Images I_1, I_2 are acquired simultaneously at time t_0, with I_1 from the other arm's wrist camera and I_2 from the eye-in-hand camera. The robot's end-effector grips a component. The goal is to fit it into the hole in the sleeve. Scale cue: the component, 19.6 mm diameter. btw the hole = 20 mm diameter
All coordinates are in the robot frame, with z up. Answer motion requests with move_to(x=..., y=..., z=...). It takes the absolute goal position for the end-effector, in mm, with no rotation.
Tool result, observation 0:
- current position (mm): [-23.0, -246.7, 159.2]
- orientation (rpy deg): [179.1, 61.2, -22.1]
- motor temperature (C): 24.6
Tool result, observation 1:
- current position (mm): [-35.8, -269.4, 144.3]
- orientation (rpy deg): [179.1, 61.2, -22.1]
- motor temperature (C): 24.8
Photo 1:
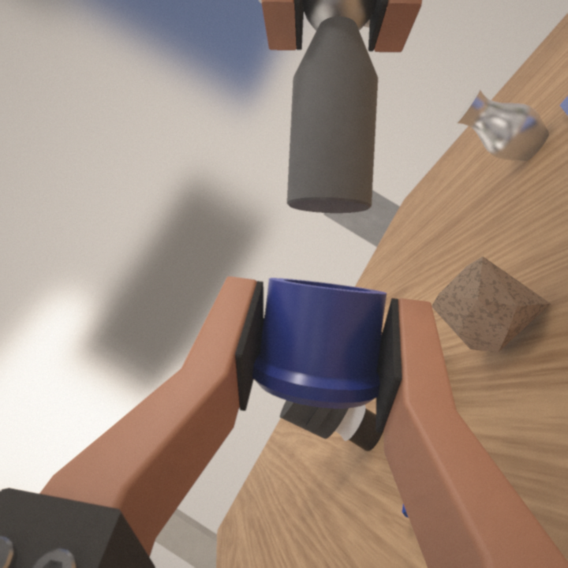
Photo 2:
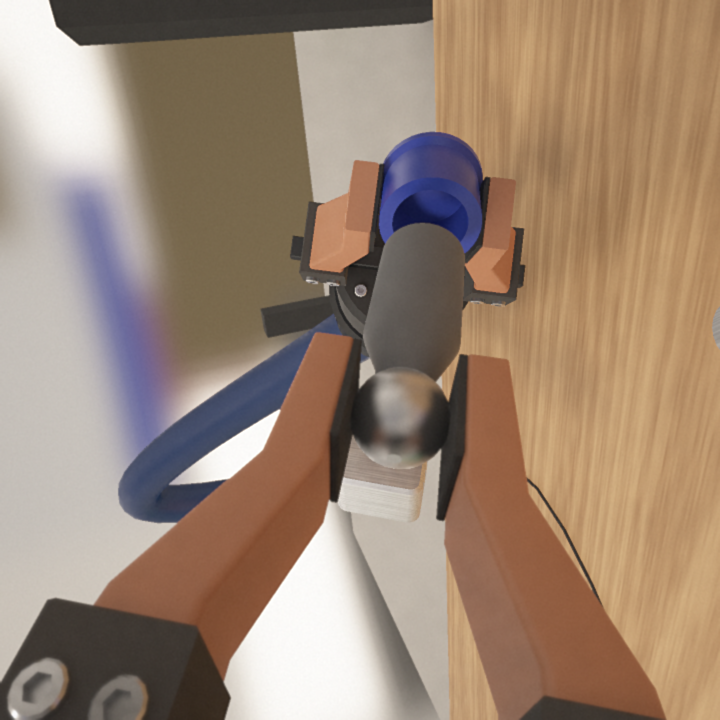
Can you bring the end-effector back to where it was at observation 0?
move_to(x=-23.0, y=-246.7, z=159.2)
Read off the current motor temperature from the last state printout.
24.8 C
